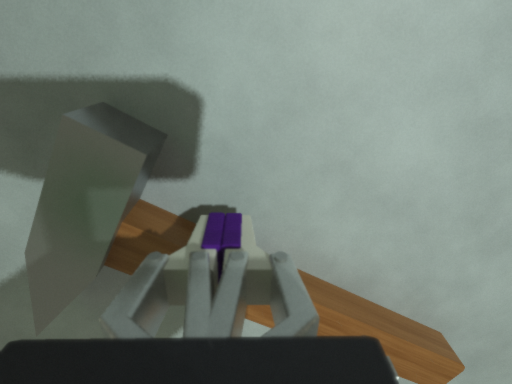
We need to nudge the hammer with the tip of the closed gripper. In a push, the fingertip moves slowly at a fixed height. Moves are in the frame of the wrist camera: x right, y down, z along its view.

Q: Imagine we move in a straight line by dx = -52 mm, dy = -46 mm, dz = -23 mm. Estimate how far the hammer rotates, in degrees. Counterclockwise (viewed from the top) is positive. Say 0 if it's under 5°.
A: 32

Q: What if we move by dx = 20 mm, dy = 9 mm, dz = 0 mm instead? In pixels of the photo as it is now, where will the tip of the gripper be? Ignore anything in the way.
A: [269, 249]

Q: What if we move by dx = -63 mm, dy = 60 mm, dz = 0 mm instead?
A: [91, 359]

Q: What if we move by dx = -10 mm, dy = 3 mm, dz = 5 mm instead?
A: [206, 235]

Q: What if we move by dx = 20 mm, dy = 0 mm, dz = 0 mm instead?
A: [268, 230]

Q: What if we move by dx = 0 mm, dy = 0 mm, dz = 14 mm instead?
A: [229, 226]

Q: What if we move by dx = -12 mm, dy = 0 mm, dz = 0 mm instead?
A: [199, 230]
